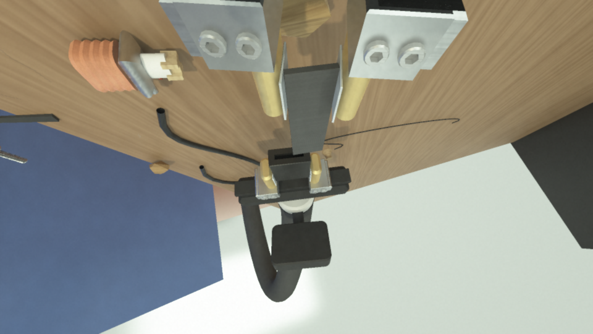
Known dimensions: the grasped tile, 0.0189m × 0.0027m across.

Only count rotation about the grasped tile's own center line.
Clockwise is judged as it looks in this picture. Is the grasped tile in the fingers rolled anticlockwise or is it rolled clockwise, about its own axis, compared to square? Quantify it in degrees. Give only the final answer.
anticlockwise, 13.0°
